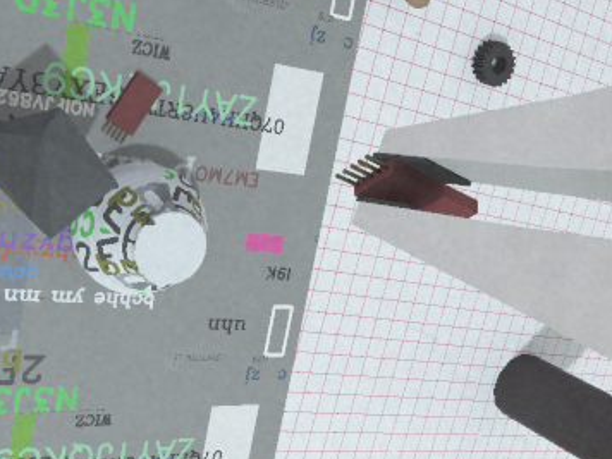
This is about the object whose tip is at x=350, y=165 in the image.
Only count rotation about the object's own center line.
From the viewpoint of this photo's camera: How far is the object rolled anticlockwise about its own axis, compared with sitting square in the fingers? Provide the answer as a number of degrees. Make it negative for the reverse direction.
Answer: 29
